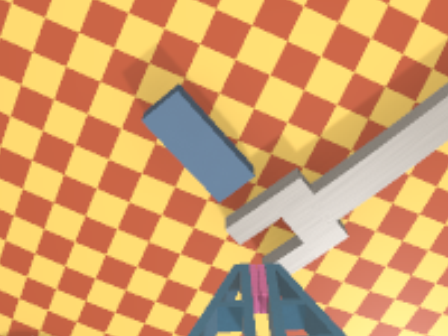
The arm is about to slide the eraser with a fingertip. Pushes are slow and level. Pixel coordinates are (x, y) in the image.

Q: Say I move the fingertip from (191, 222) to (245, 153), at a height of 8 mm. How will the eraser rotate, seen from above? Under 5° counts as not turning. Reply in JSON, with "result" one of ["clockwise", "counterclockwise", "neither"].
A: {"result": "counterclockwise"}
